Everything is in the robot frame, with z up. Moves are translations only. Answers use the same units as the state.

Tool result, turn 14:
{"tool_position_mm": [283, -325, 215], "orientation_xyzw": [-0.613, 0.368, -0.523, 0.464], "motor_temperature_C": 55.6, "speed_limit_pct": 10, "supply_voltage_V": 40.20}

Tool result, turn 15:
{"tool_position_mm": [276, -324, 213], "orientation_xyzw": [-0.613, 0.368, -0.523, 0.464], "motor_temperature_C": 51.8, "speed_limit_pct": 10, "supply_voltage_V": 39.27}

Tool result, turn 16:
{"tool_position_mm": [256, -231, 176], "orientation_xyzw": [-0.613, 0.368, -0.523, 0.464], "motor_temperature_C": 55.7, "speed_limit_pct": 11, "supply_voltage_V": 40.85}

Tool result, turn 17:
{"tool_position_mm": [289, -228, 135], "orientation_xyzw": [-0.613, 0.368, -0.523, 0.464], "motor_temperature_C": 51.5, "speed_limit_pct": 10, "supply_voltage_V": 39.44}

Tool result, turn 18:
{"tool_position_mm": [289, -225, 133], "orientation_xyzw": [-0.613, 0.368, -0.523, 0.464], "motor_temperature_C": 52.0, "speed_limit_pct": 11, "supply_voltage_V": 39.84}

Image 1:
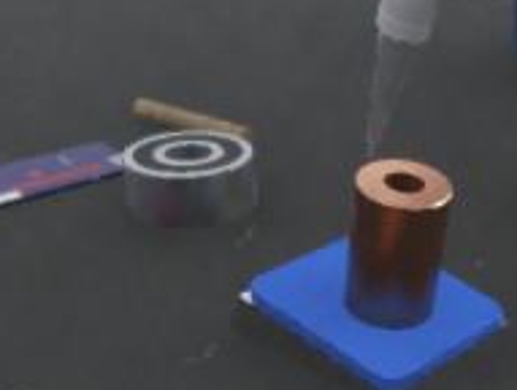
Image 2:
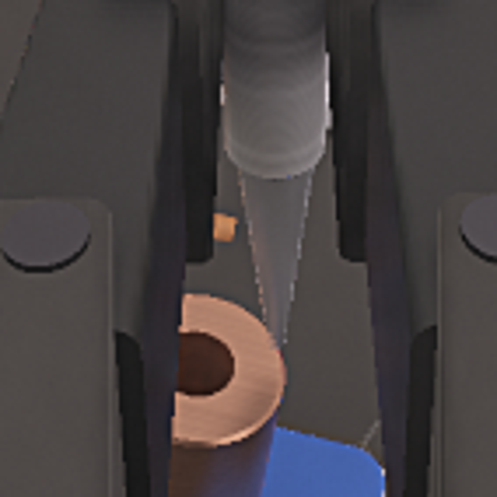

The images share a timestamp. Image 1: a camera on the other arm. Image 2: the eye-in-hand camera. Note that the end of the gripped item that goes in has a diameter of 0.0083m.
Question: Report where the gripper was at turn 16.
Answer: [256, -231, 176]
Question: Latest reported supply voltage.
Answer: 39.84 V
